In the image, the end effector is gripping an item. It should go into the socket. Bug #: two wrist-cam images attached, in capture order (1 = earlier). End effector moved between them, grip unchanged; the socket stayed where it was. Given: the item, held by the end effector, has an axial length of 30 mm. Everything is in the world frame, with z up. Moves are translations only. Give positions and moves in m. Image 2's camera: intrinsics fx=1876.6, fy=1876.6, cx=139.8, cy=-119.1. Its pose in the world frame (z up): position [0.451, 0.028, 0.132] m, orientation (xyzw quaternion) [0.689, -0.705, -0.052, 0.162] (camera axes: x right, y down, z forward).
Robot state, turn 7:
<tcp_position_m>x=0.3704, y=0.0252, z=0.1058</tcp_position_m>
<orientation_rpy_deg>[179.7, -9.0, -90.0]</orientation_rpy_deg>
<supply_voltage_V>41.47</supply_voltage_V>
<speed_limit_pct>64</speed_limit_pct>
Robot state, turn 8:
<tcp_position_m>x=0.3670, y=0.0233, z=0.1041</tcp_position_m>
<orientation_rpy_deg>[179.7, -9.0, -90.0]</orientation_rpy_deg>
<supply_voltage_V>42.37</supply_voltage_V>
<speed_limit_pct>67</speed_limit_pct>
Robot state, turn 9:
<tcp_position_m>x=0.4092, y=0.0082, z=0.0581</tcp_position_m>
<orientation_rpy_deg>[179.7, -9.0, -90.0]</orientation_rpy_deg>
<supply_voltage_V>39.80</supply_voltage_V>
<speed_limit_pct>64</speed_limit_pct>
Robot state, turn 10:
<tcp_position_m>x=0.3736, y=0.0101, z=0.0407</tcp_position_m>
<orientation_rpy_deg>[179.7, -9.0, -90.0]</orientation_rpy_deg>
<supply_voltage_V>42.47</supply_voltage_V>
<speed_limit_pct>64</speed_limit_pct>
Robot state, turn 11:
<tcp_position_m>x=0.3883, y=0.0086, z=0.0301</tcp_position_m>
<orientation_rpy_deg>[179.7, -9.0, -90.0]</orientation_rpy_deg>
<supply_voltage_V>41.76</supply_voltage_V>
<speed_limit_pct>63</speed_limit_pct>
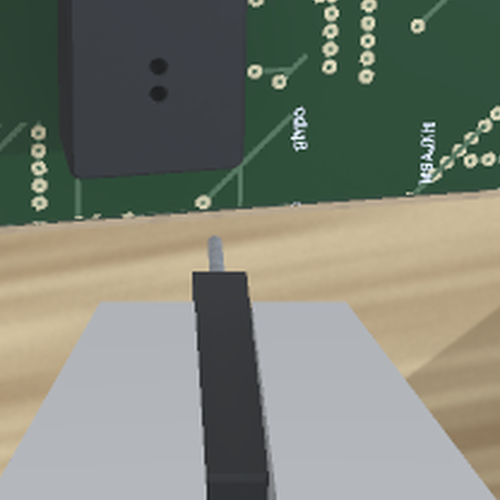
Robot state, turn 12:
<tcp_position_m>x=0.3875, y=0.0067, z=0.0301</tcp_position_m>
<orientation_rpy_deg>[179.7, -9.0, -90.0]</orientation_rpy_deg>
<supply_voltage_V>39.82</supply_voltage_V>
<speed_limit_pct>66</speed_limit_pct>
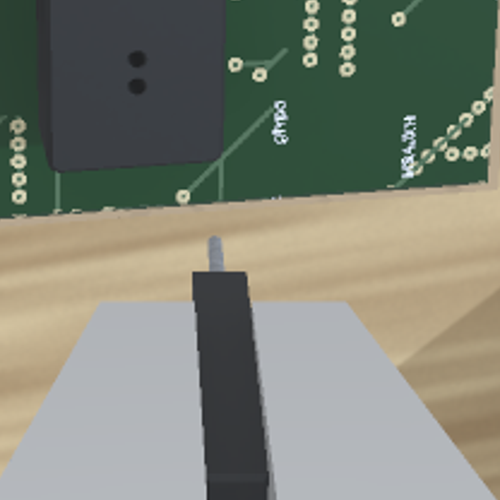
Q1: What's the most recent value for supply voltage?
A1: 39.82 V

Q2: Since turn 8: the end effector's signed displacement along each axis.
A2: x=0.0205, y=-0.0166, z=-0.0740

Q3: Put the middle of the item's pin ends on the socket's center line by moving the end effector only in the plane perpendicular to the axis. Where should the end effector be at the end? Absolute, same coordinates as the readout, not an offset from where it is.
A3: x=0.3870, y=0.0068, z=0.0301
